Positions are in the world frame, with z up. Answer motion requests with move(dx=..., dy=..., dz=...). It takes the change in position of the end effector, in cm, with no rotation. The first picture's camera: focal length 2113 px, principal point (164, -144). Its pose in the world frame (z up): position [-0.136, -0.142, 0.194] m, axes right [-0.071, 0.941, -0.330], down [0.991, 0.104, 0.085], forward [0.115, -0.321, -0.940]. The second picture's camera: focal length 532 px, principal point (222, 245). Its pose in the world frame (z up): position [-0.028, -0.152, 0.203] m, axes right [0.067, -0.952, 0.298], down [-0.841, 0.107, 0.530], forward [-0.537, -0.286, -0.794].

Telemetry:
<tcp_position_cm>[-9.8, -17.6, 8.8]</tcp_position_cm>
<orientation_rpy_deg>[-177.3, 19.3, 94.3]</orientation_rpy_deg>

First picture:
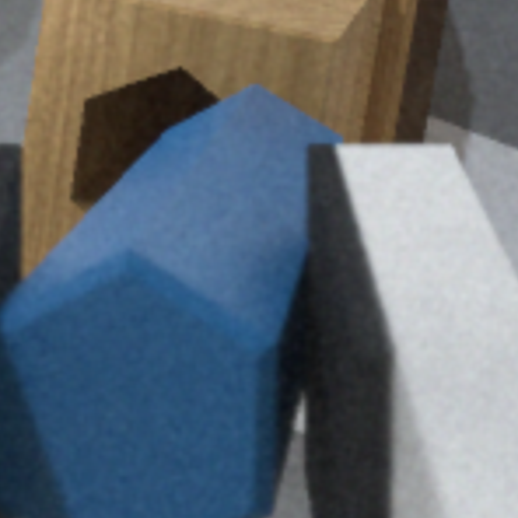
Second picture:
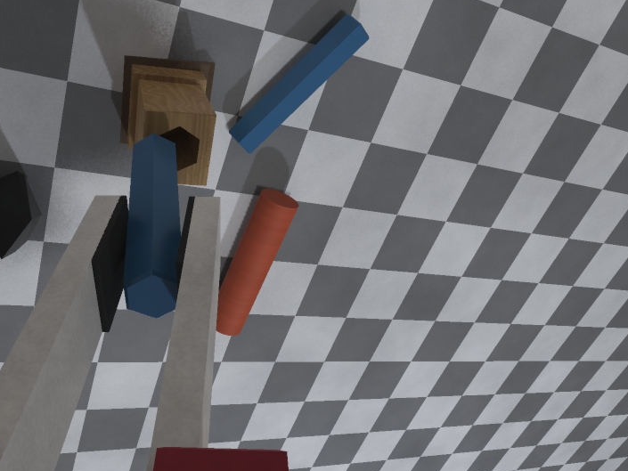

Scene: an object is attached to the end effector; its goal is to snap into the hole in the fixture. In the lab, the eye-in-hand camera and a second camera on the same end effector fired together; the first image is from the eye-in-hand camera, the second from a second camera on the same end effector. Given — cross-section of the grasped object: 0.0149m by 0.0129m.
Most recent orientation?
[-177.3, 19.3, 94.3]
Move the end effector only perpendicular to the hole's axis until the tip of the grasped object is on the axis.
move(dx=0.0, dy=-0.7, dz=0.1)
